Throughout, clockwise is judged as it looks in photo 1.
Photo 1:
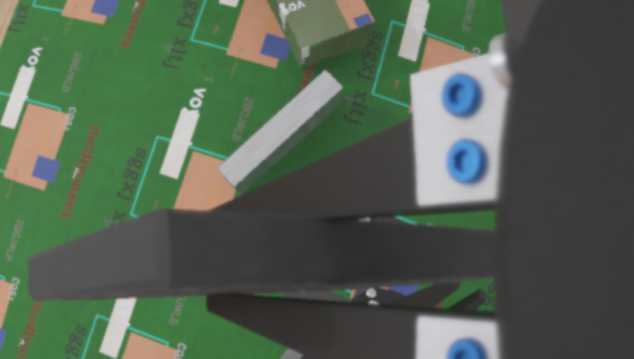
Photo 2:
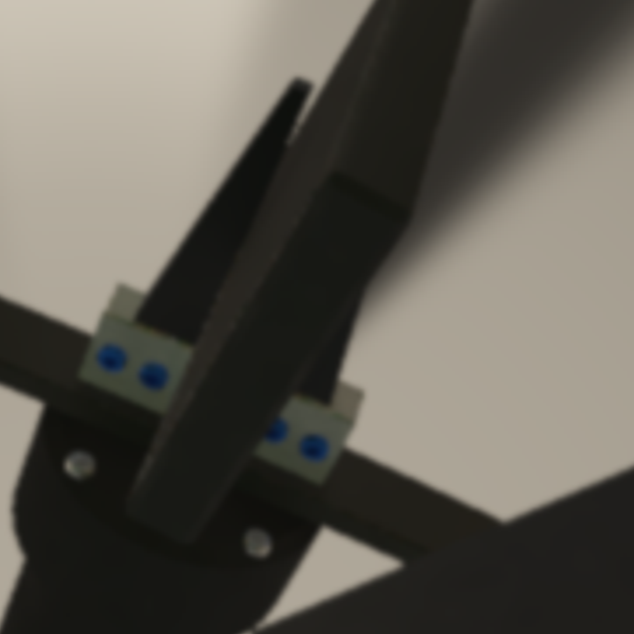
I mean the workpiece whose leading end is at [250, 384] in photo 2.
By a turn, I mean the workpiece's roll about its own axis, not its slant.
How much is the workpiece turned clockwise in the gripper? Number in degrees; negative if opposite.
-5.1
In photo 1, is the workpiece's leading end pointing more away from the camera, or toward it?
Away
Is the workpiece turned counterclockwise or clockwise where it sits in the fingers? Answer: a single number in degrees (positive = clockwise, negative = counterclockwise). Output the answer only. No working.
-5.1
